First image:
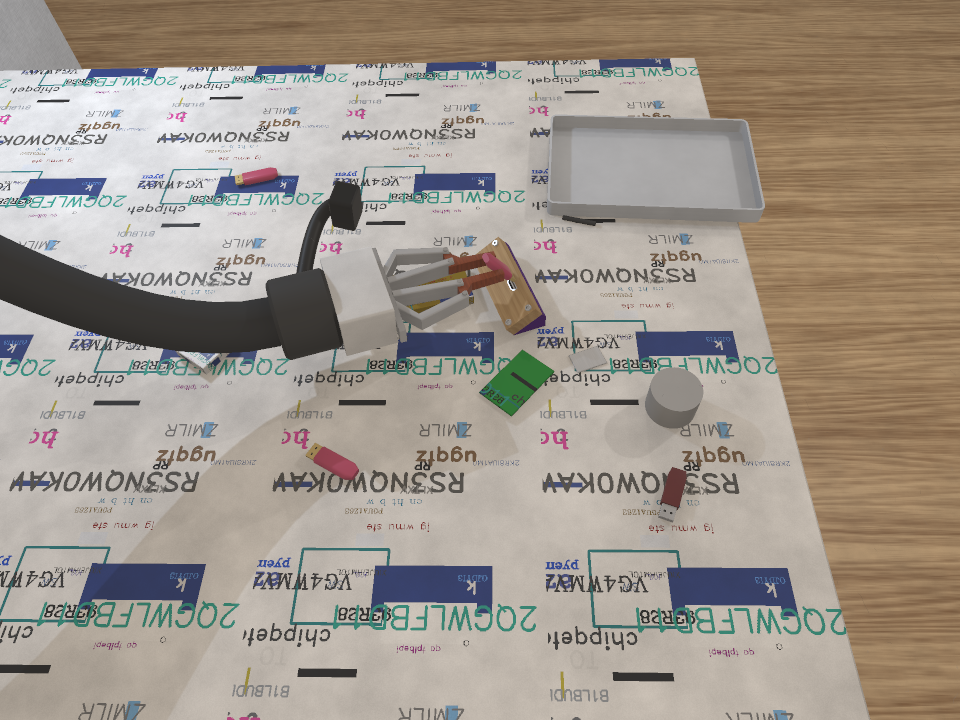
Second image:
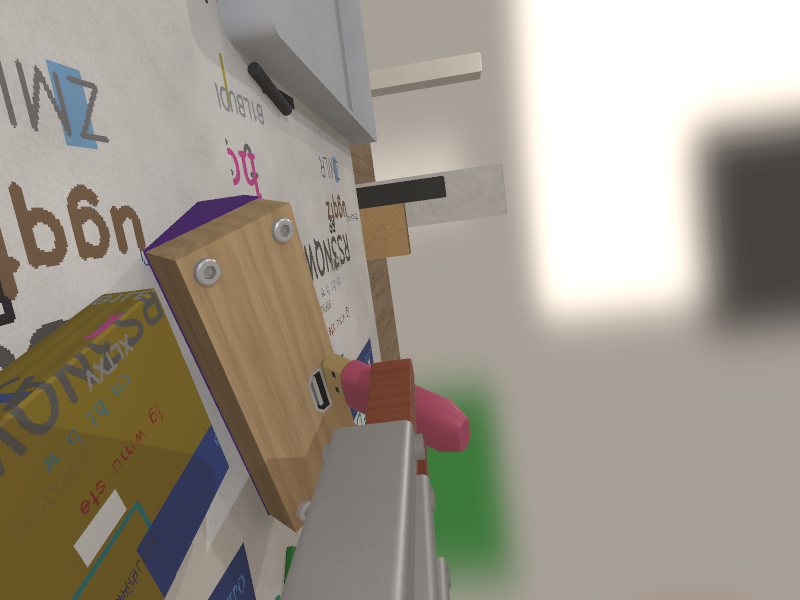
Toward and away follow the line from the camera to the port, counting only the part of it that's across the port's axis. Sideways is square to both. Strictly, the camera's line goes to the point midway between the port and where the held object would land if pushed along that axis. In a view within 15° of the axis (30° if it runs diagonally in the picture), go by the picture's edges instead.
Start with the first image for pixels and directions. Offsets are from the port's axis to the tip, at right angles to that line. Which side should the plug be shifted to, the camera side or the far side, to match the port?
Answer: The camera side, 4 mm.
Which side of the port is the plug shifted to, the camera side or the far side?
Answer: The far side, 4 mm.
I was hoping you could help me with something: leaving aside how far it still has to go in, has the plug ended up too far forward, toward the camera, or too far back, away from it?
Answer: back
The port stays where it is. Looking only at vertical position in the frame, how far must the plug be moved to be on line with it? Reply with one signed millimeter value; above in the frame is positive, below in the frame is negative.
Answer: -6 mm
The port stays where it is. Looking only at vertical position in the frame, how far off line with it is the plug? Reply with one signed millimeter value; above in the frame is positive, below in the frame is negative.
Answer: +6 mm
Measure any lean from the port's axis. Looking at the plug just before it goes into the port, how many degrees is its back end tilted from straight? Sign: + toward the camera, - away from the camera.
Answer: +4°
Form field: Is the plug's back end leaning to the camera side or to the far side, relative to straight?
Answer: The back end leans 4° to the camera side.
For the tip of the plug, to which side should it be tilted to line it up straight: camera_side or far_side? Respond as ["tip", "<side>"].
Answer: ["tip", "camera_side"]
